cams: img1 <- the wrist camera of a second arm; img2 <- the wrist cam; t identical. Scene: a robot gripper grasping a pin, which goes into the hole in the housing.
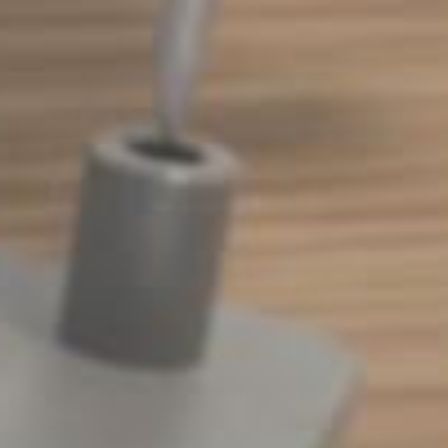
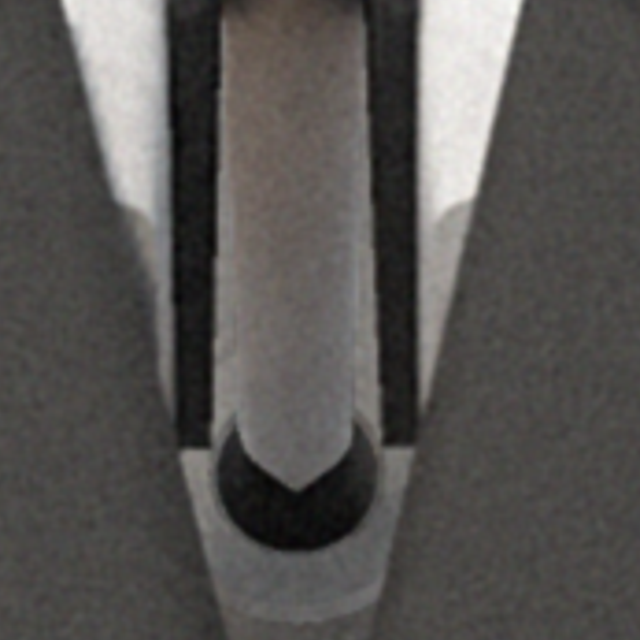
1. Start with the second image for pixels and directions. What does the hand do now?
It's lined up and straight, so slide it straight in.
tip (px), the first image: (164, 145)
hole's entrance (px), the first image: (165, 149)
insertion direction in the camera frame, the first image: [-0.15, 0.85, 0.50]
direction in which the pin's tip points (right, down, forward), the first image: [-0.15, 0.85, 0.50]
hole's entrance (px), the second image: (297, 471)
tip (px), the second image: (296, 482)
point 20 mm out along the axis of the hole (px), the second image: (294, 219)
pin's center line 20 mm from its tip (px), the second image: (294, 228)
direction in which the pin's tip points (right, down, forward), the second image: [-0.01, 0.50, 0.87]
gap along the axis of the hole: 0.2 mm
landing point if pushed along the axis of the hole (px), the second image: (297, 483)
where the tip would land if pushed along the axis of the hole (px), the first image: (163, 147)
